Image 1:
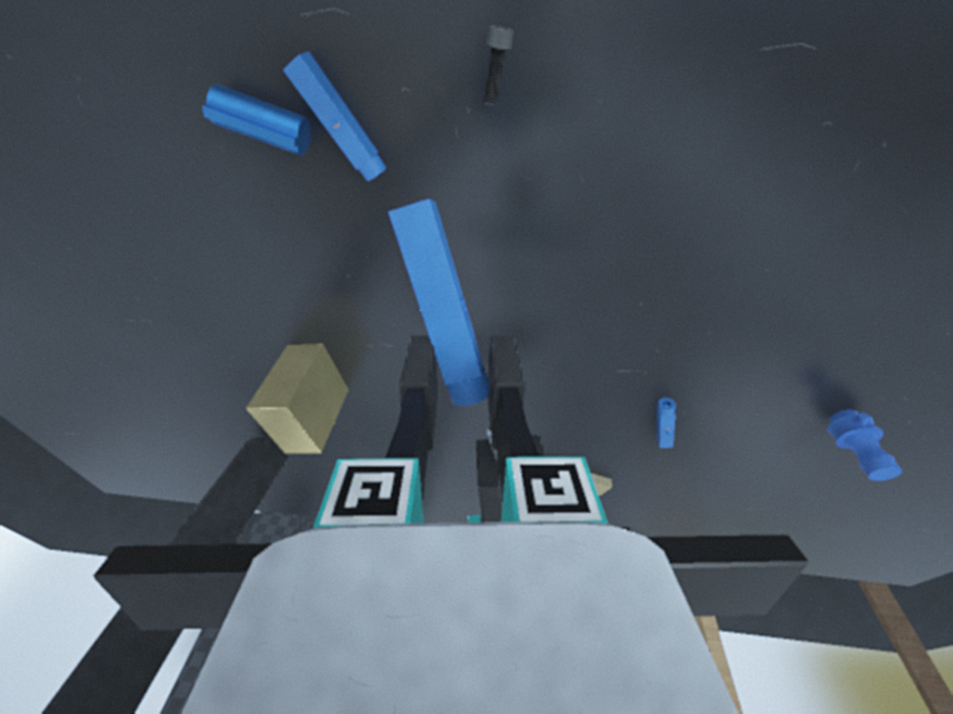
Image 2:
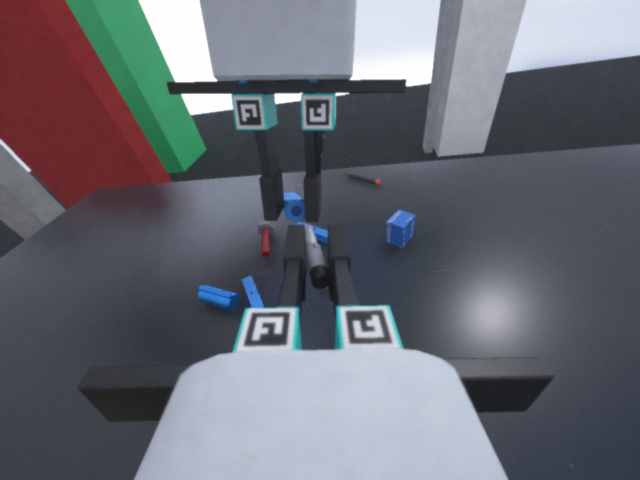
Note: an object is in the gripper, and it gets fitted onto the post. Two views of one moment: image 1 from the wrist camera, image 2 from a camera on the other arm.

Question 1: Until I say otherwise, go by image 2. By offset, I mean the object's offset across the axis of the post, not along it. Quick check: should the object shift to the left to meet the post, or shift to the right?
It should shift to the right.

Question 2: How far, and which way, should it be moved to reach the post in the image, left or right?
3.5 mm right

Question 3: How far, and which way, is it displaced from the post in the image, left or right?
3.5 mm left

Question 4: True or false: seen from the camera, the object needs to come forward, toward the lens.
False

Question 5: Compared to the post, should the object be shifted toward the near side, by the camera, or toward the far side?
Toward the far side, 3.2 mm.

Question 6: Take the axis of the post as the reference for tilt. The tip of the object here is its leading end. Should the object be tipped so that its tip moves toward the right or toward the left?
Its tip should move toward the left.

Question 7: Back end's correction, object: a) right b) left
a

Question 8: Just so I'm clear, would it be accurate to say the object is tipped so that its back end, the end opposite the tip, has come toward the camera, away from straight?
No

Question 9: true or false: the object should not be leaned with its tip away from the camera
false
